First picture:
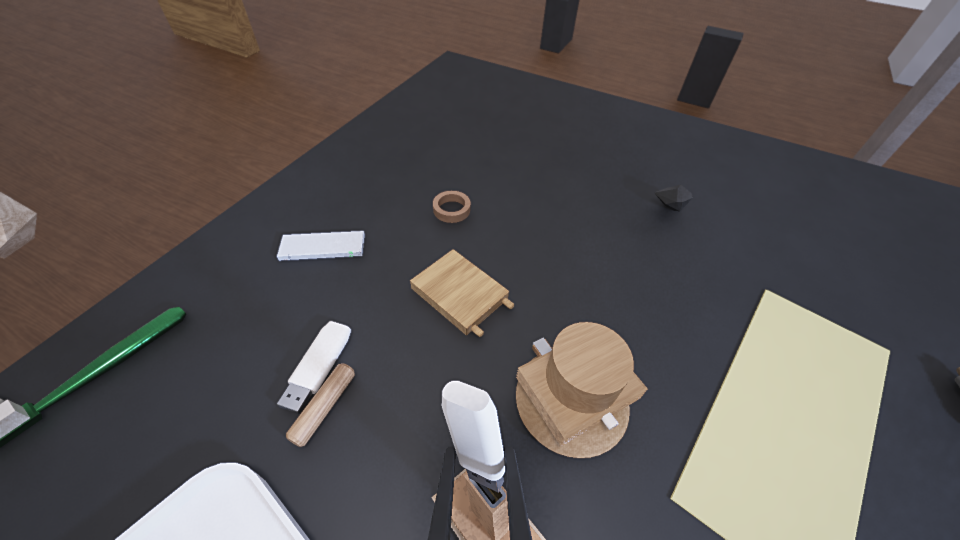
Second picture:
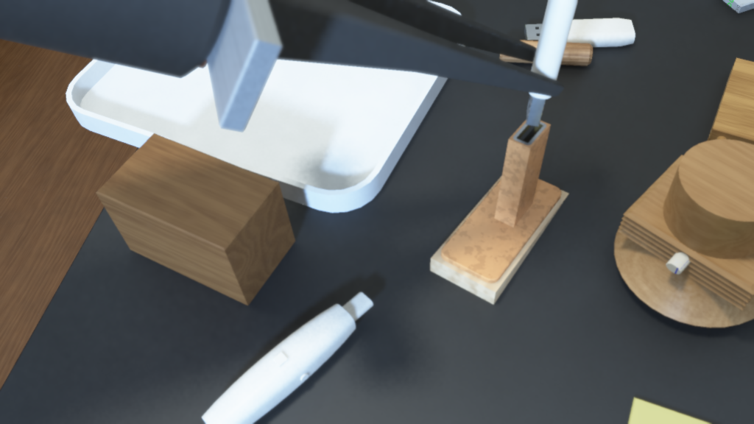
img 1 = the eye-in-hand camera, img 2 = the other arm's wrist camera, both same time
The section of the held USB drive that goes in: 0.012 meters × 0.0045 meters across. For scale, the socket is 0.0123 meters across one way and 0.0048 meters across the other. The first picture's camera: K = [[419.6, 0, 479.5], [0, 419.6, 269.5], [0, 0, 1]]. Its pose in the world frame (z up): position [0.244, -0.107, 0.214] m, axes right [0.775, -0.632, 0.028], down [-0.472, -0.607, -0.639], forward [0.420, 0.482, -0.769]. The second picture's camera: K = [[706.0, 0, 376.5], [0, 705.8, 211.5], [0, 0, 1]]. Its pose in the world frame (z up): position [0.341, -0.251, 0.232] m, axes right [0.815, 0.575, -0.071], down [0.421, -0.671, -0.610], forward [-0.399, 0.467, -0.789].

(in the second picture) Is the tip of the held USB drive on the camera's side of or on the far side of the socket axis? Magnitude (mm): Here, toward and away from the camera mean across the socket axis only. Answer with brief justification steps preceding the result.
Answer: The second picture: leading end at (532, 116), socket at (529, 131)
The first picture: leading end at (486, 479), socket at (487, 486)
Let g be the gap along the axis, d the offset away from the second picture's camera, and s the offset to the right in the second picture
s ≈ 0.0 mm
In the second picture it looks 5.3 mm out along the axis: 0.78 g + 0.63 d = 5.3
In the first picture it looks 0.0 mm across the axis (right is positive): -0.79 d + 0.61 s = 0.0
Solving: g = 6.8 mm, d = 0.0 mm
Answer: 0.0 mm
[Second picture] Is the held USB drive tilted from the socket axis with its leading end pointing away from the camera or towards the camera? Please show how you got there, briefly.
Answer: If it were straight, the held USB drive would be seen about 52° from end-on
It's seen about 58° from end-on
Its tail end leans 58 - 52 = 6° away from the camera, so its leading end points towards the camera
Answer: towards
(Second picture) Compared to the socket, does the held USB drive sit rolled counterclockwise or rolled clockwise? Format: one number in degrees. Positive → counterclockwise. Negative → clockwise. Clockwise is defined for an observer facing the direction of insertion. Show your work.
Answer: Across its leading end, its midline runs from (526, 115) to (539, 117)
Matched to the socket, that would run from (527, 114) to (538, 119)
So it's rolled about 24° counterclockwise
Answer: +24
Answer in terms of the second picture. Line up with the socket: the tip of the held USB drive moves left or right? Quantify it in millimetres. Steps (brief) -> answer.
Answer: Leading end at (532, 116), socket at (529, 131)
Gap along the axis ≈ 6.8 mm
Pushed straight in, it lands at (529, 131)
Its miss has a component of 0.1 px left
Scale that way ≈ 2.84 px/mm
Offset = 0.1 / 2.84 = 0.0 mm
Answer: 0.0 mm
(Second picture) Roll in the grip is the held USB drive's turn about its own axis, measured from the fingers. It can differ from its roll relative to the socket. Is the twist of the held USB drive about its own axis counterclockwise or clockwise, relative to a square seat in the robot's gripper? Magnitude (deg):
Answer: clockwise, 28 degrees
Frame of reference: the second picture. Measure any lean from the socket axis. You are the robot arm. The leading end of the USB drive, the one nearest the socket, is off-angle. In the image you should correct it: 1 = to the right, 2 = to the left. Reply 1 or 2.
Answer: 1
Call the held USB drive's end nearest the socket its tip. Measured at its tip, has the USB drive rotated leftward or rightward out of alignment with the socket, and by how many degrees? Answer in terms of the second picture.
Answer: Leftward, 2°
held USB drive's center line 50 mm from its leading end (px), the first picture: (466, 398)
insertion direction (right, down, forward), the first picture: [0.05, 0.71, 0.70]
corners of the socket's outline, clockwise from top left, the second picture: (531, 120), (543, 125), (528, 143), (515, 138)
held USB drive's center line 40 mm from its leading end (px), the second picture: (560, 10)
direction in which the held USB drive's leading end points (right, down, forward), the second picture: [-0.07, 0.75, 0.66]
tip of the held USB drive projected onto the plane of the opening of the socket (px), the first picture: (486, 486)
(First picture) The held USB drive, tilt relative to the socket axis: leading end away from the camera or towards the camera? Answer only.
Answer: towards
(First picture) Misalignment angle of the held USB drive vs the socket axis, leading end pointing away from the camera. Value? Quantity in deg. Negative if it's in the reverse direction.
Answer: -6
